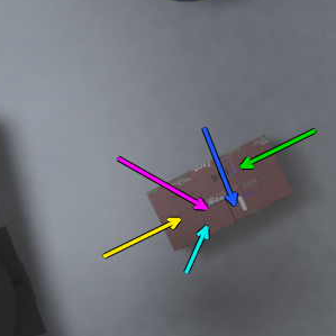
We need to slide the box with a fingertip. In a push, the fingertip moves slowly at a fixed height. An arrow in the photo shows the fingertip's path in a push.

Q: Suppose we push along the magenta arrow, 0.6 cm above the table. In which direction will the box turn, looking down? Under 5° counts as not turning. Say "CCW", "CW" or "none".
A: CCW
